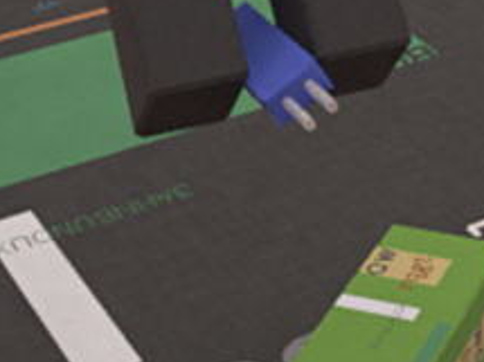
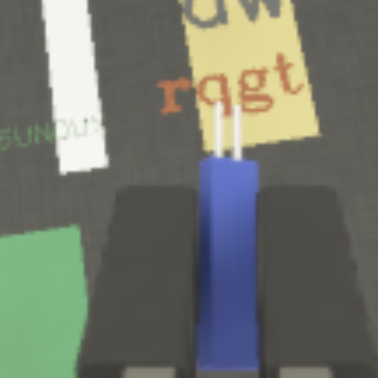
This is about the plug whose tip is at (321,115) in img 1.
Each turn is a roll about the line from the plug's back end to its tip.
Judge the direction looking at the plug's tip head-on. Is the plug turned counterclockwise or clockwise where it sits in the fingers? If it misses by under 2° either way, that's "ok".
counterclockwise
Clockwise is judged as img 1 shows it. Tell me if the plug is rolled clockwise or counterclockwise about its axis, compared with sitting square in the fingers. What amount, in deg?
28° counterclockwise
